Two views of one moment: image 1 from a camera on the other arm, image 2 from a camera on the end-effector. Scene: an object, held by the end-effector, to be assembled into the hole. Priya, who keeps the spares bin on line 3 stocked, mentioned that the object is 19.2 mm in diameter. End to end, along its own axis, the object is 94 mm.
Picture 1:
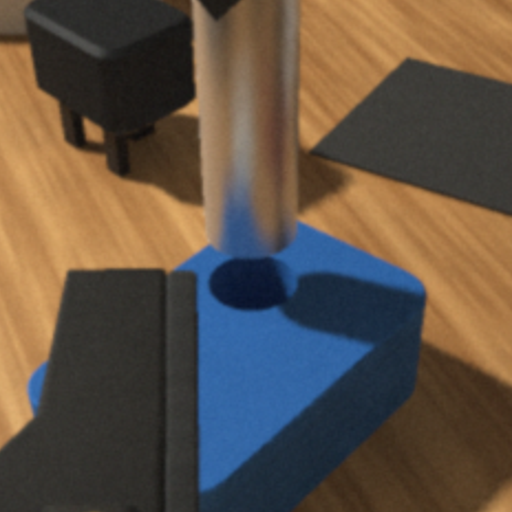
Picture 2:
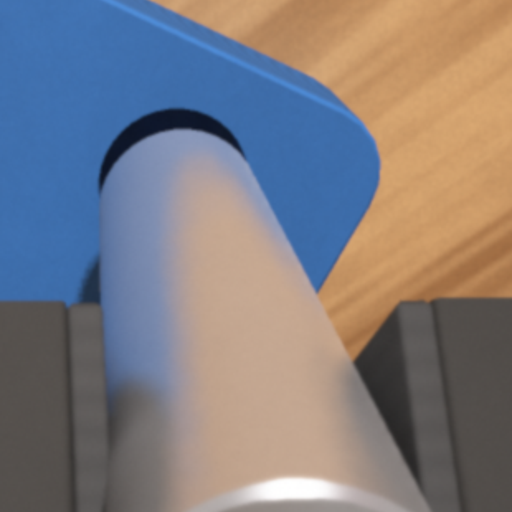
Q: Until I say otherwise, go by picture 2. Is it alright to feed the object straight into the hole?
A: Yes. It's lined up and straight, so slide it straight in.
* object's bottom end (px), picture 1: [251, 230]
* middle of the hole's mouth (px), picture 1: [252, 282]
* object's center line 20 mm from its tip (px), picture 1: [249, 148]
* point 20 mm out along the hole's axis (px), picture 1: [250, 207]
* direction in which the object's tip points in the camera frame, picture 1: [0.05, 0.70, 0.71]
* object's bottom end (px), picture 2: [178, 209]
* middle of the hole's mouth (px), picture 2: [172, 184]
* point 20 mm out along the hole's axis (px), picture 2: [180, 223]
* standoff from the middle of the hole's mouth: 14 mm
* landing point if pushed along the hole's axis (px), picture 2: [172, 183]
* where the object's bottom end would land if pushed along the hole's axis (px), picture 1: [252, 282]

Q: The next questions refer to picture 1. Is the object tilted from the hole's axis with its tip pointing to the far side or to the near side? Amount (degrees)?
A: 0.6° to the near side
